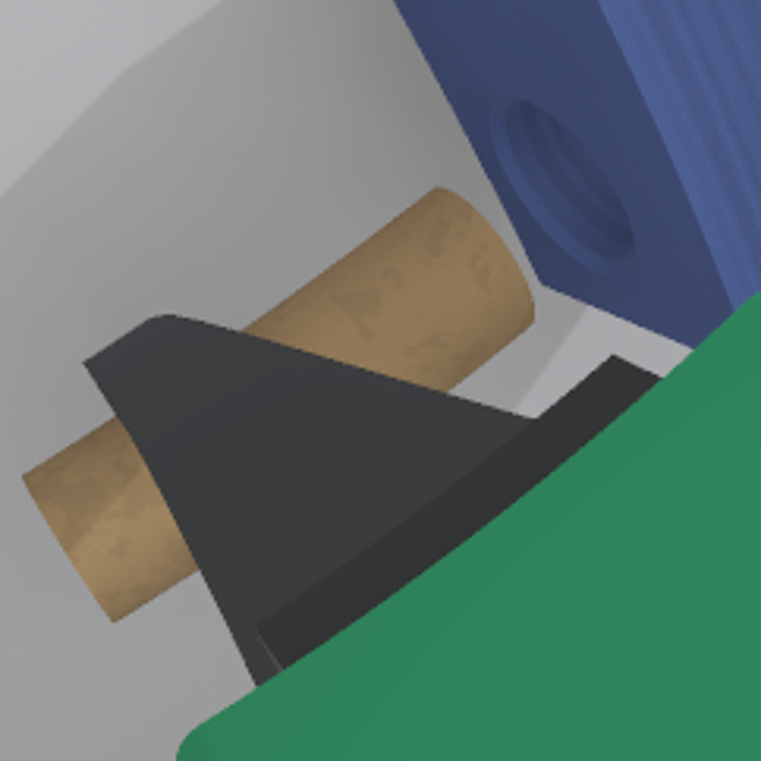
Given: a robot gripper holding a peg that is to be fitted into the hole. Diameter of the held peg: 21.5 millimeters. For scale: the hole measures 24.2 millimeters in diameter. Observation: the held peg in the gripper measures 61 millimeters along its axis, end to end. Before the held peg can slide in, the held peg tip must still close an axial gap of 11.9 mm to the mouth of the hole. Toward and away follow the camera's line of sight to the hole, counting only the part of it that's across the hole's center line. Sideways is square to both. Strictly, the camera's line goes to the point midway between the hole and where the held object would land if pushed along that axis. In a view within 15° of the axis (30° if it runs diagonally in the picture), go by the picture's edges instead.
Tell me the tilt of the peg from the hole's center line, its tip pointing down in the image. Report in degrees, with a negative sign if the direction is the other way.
1
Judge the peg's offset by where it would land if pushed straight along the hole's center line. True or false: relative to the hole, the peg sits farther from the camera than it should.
True
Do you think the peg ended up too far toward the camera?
No
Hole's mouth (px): (560, 188)
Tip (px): (480, 258)
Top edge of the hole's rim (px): (500, 112)
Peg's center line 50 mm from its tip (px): (148, 498)
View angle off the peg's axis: 72 deg
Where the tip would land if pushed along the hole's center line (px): (549, 200)
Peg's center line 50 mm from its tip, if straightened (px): (152, 503)
